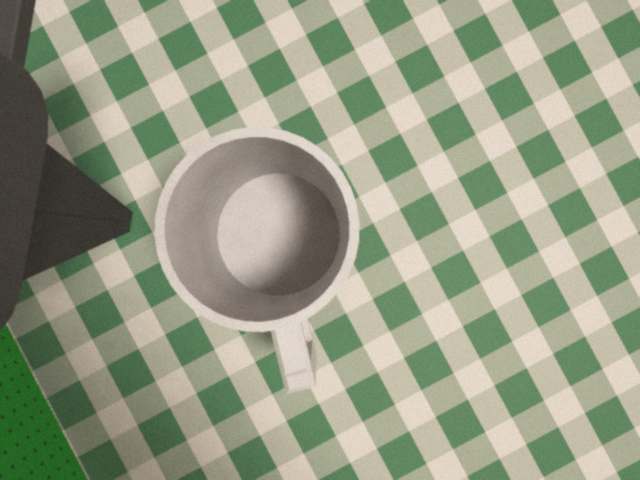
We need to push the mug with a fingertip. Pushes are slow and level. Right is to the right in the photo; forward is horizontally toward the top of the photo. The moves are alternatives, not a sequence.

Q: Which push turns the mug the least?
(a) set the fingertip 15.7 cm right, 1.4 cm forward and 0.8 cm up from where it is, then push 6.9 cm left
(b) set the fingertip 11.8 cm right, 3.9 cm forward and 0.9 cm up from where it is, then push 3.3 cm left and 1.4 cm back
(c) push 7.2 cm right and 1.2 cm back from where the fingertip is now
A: (c)

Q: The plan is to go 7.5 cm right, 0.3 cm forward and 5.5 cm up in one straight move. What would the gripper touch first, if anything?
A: The mug

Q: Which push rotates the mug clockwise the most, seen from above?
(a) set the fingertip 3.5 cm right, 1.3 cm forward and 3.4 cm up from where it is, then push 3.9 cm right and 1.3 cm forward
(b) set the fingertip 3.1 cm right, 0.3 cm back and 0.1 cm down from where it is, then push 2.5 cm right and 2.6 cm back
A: (a)
